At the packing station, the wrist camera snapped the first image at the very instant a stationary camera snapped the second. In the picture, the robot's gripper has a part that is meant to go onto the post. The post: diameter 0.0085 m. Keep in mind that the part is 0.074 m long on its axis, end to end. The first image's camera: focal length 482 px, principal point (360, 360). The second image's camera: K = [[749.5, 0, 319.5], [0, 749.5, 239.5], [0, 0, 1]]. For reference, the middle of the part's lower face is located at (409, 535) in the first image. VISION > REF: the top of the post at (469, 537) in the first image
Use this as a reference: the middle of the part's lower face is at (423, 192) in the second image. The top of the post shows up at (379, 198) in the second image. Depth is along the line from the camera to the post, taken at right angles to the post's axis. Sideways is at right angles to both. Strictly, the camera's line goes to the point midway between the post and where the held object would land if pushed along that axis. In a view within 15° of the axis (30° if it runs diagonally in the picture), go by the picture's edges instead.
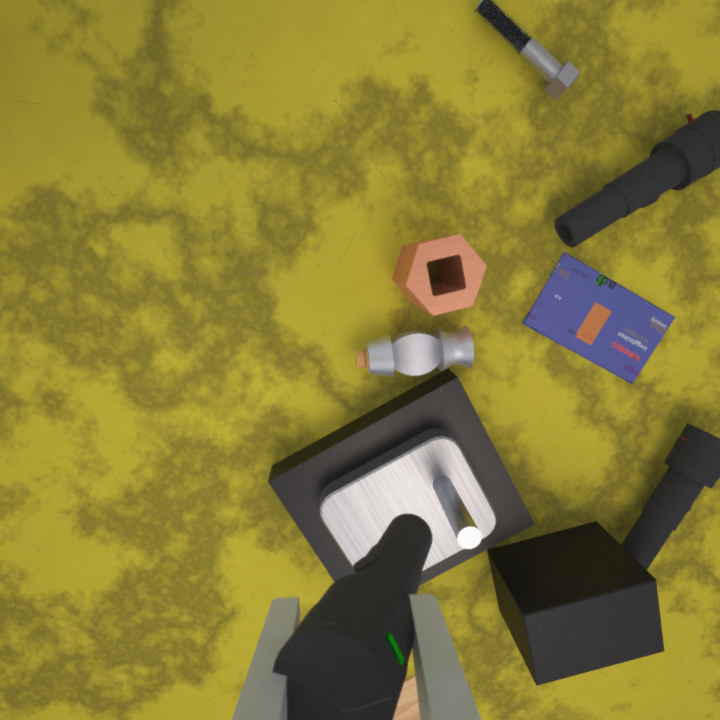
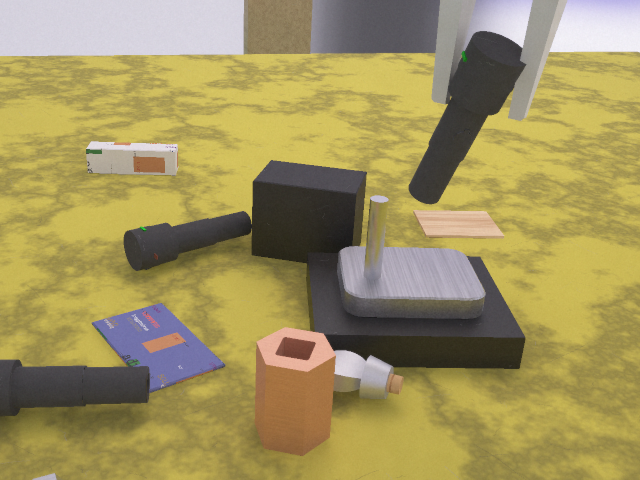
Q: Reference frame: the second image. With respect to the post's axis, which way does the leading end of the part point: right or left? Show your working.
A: Leading end at (423, 192)
50 mm back along its center line: (473, 100)
If it were straight, that would be at (437, 78)
The difference has a component of 36.1 px right
At about 2.53 px/mm, that's 36.1 / 2.53 = 14.3 mm
Its back end leans asin(14.3 / 50) = 17° that way, so its leading end points left
Answer: Left

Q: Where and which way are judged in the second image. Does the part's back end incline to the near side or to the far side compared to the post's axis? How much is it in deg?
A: Near side, 17°

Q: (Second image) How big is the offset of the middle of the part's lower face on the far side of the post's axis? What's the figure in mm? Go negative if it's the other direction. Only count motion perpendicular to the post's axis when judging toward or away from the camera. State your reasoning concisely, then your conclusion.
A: The second image: leading end at (423, 192), post at (379, 198)
The first image: leading end at (409, 535), post at (469, 537)
Let g be the gap along the axis, d the offset away from the second image's camera, and s the offset to the right in the second image
s ≈ 19.4 mm
In the second image it looks 4.3 mm out along the axis: 0.93 g + 0.37 d - 0.01 s = 4.3
In the first image it looks -8.4 mm out along the axis: 0.59 g + 0.8 d - 0.13 s = -8.4
Solving: g = 11.0 mm, d = -15.4 mm
Answer: -15.4
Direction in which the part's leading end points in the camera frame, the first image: [0.29, -0.03, 0.96]
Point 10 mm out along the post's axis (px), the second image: (381, 178)
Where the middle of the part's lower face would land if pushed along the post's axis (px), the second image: (420, 216)
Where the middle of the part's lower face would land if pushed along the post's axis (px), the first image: (404, 517)
